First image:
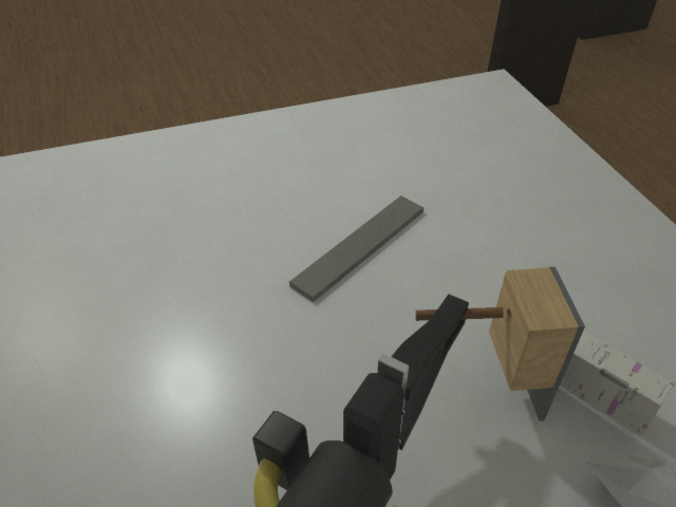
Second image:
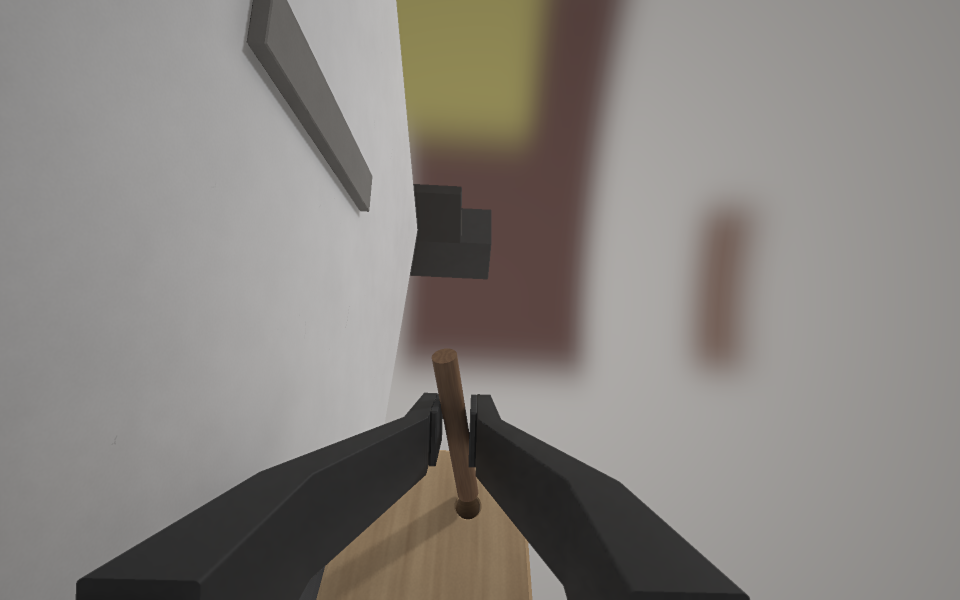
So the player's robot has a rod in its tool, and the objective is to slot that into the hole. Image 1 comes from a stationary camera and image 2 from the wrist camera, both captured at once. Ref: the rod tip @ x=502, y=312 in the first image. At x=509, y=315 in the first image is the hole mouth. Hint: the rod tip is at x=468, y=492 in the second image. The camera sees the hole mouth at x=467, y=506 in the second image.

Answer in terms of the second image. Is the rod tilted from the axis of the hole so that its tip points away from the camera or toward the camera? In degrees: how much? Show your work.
Tip at x=468, y=492
50 mm back along its center line: x=449, y=385
If it were straight, that would be at x=473, y=408
The difference has a component of 24.1 px away from the camera
At about 2.62 px/mm, that's 24.1 / 2.62 = 9.2 mm
Its rear end leans asin(9.2 / 50) = 11° that way, so its tip points toward the camera
So: toward, 11°

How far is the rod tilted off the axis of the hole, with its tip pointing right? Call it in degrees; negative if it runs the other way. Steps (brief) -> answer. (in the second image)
Tip at x=468, y=492
50 mm back along its center line: x=449, y=385
If it were straight, that would be at x=473, y=408
The difference has a component of 26.5 px left
At about 3.27 px/mm, that's 26.5 / 3.27 = 8.1 mm
Its rear end leans asin(8.1 / 50) = 9° that way, so its tip points right
So: 9

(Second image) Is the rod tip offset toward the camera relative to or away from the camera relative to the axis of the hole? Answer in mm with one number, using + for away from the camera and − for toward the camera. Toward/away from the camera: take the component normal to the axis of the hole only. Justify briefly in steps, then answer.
The second image: tip at x=468, y=492, hole at x=467, y=506
The first image: tip at x=502, y=312, hole at x=509, y=315
Let g be the gap along the axis, d the offset away from the second image's camera, and s the offset to the right in the second image
s ≈ -0.3 mm
In the second image it looks 4.4 mm out along the axis: 0.43 g + 0.9 d = 4.4
In the first image it looks 4.0 mm out along the axis: 0.94 g + 0.21 d - 0.27 s = 4.0
Solving: g = 3.4 mm, d = 3.2 mm
So: 3.2
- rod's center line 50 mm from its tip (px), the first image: x=431, y=314
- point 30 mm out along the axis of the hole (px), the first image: x=467, y=318
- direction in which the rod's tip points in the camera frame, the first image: [0.99, -0.05, -0.15]
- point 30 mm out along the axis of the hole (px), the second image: x=471, y=461
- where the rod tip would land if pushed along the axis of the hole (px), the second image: x=467, y=497
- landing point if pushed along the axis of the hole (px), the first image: x=507, y=312

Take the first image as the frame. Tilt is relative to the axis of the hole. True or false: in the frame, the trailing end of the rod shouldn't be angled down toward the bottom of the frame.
False
